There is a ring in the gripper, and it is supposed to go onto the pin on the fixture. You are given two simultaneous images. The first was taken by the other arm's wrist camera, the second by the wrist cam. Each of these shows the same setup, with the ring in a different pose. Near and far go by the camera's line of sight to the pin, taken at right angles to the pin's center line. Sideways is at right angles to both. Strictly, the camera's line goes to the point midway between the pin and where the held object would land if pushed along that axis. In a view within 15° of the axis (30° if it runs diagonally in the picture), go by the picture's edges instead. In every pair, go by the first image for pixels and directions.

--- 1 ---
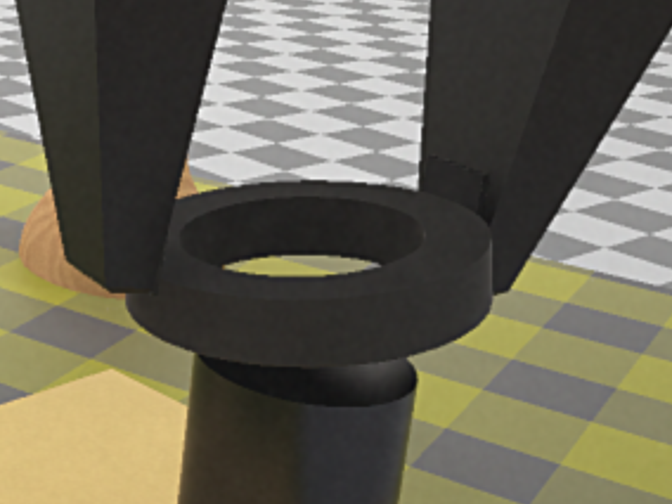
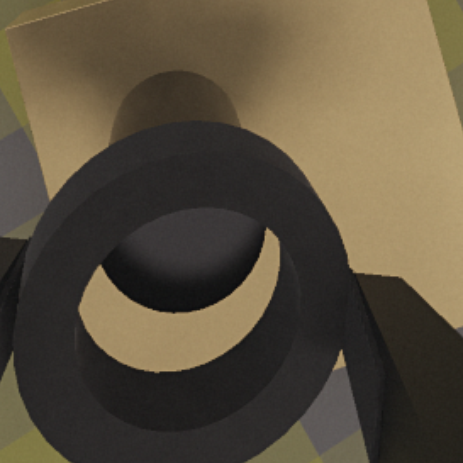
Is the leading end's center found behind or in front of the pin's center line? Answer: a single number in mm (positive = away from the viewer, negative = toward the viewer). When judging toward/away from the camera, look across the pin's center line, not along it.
1.5
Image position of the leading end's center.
[301, 295]
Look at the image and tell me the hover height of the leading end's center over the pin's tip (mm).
7.3 mm

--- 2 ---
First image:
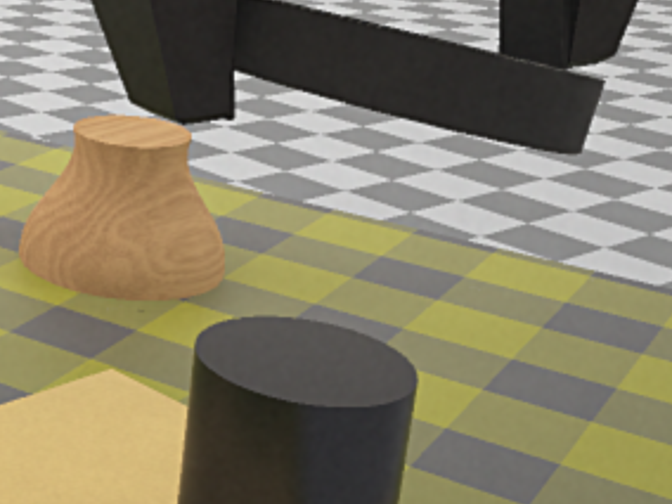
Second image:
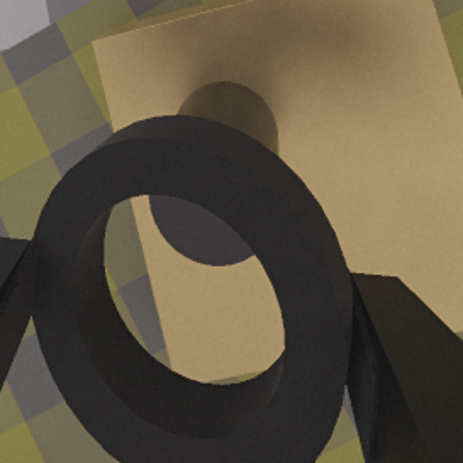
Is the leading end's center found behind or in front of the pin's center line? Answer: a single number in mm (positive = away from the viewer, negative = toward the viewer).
-5.2
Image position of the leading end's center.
[375, 99]
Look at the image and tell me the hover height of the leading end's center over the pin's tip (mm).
33.8 mm

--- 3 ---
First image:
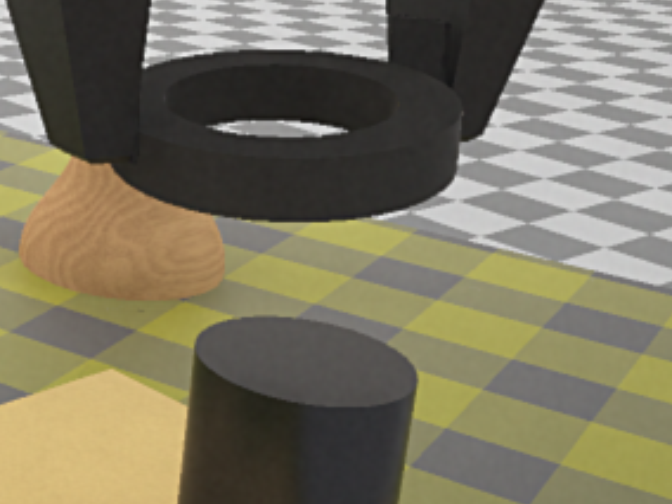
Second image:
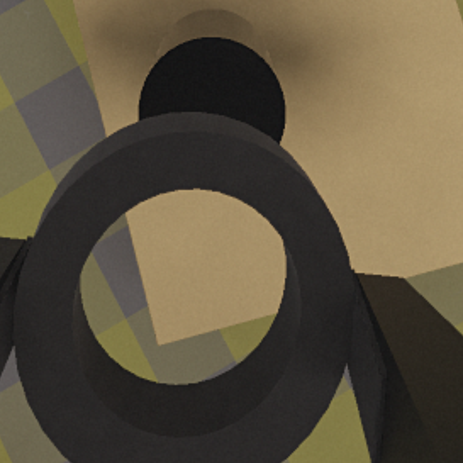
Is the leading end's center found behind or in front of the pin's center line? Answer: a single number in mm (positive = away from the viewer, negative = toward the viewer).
12.7
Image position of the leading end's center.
[276, 157]
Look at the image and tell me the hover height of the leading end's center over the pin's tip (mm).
20.8 mm

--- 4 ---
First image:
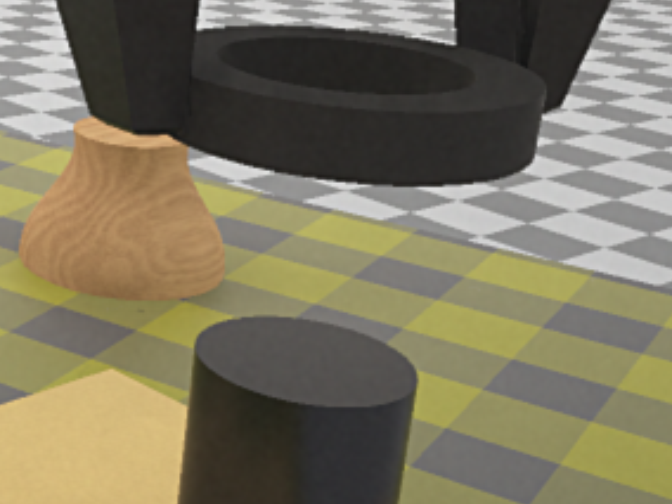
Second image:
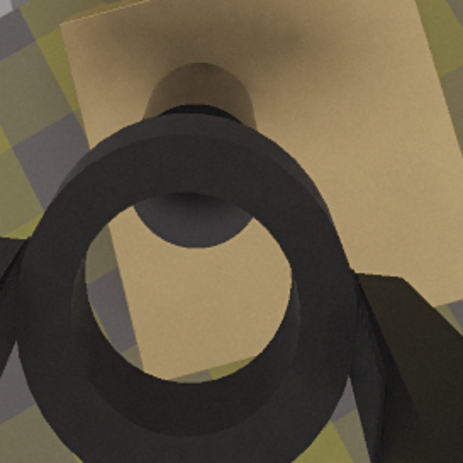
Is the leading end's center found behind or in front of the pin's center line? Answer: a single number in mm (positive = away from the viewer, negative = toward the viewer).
0.0
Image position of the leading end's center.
[334, 130]
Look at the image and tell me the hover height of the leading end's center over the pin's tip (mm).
28.4 mm

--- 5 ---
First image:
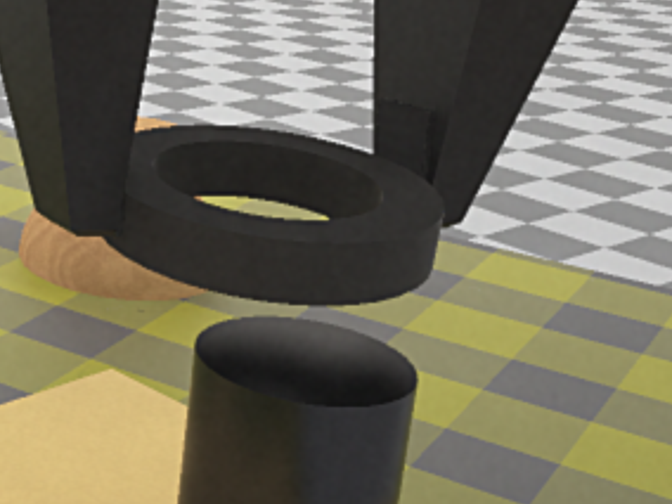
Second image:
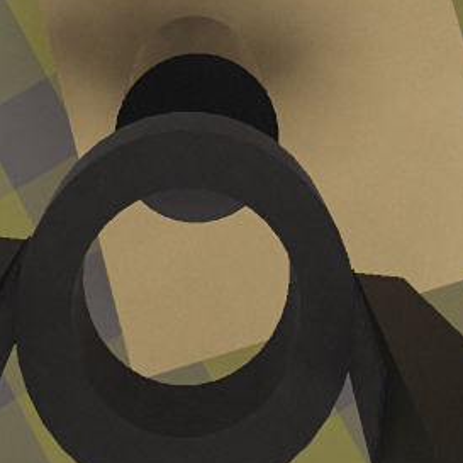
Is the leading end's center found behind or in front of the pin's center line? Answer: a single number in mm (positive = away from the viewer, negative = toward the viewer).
11.1
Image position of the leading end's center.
[256, 236]
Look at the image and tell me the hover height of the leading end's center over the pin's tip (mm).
10.7 mm

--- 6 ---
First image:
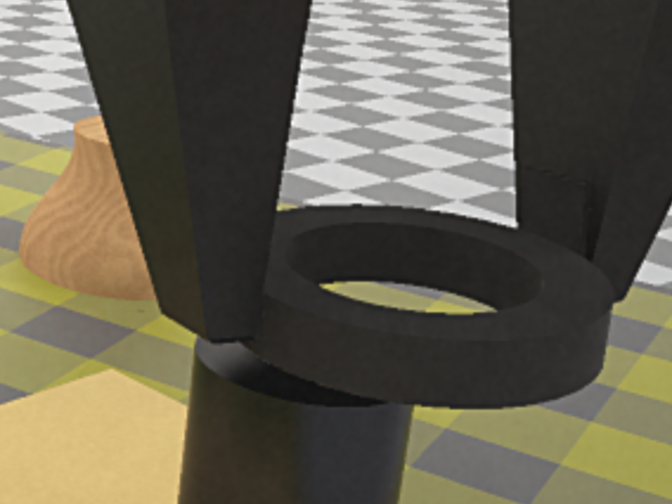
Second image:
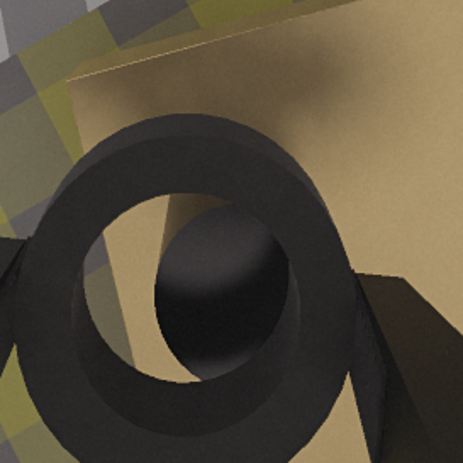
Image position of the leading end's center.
[402, 327]
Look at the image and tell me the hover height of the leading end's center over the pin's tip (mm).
5.9 mm
